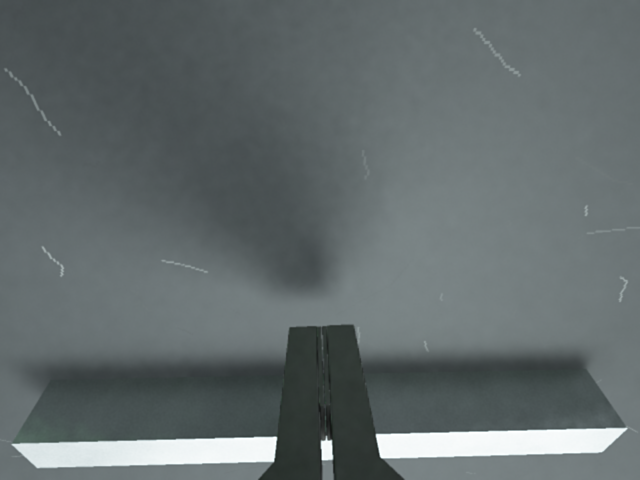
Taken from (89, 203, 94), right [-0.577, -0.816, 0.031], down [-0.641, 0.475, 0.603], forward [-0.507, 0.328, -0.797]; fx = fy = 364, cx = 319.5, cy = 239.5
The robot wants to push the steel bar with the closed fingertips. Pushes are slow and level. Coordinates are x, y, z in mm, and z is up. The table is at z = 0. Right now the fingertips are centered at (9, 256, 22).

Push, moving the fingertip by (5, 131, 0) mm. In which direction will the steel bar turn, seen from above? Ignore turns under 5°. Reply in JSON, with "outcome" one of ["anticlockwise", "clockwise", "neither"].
{"outcome": "anticlockwise"}

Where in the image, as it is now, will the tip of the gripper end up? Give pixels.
(65, 456)

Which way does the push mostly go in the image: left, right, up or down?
left

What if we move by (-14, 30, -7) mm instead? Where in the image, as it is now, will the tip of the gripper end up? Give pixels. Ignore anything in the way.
(278, 378)

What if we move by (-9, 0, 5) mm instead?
(339, 373)

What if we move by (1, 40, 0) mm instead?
(228, 387)
